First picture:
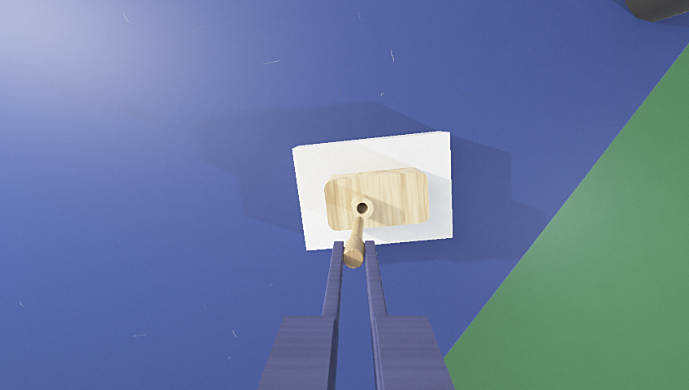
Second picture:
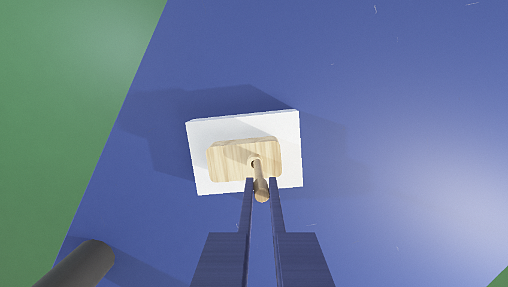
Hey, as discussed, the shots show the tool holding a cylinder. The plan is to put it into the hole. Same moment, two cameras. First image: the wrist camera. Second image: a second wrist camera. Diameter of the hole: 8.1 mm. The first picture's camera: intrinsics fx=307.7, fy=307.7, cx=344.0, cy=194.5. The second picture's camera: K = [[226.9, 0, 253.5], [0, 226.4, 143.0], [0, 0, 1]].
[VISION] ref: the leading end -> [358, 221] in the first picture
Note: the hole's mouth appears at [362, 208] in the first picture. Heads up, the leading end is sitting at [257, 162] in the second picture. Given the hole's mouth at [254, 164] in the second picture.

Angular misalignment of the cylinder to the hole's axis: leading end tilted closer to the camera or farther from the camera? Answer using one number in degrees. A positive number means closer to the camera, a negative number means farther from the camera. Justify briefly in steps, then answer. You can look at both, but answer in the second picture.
If it were straight, the cylinder would be seen about 18° from end-on
It's seen about 20° from end-on
Its back end leans 20 - 18 = 2° farther from the camera, so its leading end points closer to the camera
Answer: 2
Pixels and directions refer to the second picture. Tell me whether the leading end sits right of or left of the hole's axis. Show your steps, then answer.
Leading end at [257, 162], hole at [254, 164]
Gap along the axis ≈ 11.6 mm
Pushed straight in, it lands at [257, 158]
Its miss has a component of 2.5 px right
Scale that way ≈ 1.05 px/mm
Offset = 2.5 / 1.05 = 2.4 mm
Answer: Right
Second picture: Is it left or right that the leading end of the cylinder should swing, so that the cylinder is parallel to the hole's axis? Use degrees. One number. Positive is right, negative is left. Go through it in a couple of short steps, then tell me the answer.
Leading end at [257, 162]
50 mm back along its center line: [260, 187]
If it were straight, that would be at [256, 185]
The difference has a component of 4.5 px right
At about 1.45 px/mm, that's 4.5 / 1.45 = 3.1 mm
Its back end leans asin(3.1 / 50) = 4° that way, so its leading end points left
Answer: 4
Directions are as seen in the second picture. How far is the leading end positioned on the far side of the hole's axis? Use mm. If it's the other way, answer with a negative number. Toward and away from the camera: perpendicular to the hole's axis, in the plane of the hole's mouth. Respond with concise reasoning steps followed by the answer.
The second picture: leading end at [257, 162], hole at [254, 164]
The first picture: leading end at [358, 221], hole at [362, 208]
Let g be the gap along the axis, d the offset away from the second picture's camera, and s the offset to the right in the second picture
s ≈ 2.4 mm
In the second picture it looks -1.8 mm out along the axis: 0.32 g + 0.95 d - 0.02 s = -1.8
In the first picture it looks 8.2 mm out along the axis: 0.27 g - 0.95 d - 0.16 s = 8.2
Solving: g = 11.6 mm, d = -5.7 mm
Answer: -5.7
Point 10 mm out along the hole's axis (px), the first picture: [362, 212]
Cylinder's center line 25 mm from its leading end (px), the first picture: [356, 233]
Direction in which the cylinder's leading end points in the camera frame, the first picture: [0.09, -0.20, 0.98]
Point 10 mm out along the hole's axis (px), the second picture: [254, 167]
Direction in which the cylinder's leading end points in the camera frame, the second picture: [-0.03, -0.26, 0.97]
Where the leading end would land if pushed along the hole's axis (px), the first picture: [358, 216]
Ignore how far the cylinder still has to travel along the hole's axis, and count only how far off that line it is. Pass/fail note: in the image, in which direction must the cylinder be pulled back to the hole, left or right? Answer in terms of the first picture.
Right
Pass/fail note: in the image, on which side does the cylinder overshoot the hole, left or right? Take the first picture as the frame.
Left
